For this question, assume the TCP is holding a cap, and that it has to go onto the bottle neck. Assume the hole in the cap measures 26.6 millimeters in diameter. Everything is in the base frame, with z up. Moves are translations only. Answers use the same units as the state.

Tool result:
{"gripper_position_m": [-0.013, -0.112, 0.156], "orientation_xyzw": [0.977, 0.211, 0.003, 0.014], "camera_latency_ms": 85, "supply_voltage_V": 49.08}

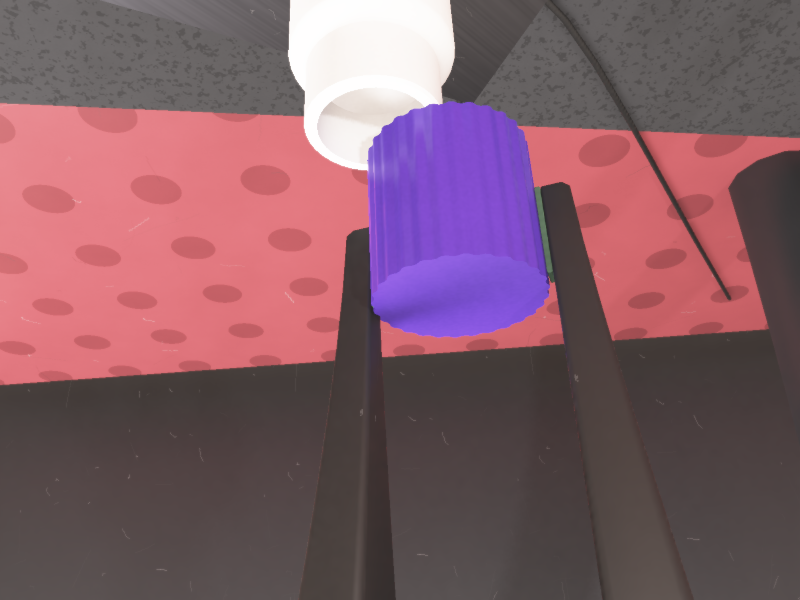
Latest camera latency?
85 ms

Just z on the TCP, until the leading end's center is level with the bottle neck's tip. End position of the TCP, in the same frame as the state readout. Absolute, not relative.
[-0.013, -0.112, 0.156]
